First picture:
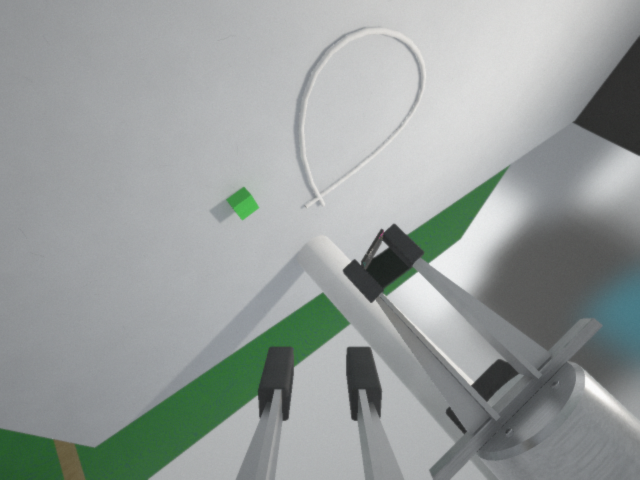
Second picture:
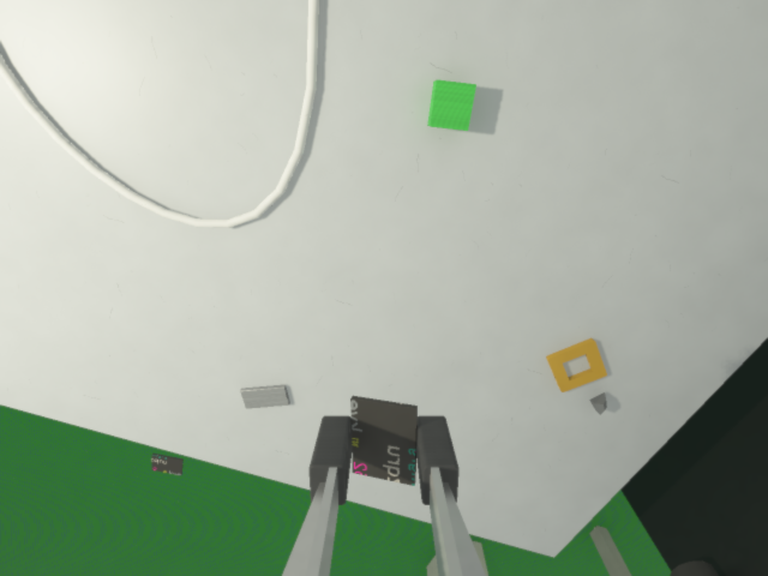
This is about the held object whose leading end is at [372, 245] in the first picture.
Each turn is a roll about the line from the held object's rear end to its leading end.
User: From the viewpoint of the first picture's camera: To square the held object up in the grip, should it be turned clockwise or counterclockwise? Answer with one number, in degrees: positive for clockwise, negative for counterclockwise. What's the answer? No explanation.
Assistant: 16
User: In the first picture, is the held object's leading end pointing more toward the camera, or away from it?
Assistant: Toward
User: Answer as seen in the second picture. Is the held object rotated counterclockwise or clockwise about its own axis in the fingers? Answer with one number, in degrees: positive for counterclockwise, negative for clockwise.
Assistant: -16
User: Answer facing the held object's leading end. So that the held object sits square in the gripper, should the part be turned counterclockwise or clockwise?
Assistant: Clockwise
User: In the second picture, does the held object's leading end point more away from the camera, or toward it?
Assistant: Away
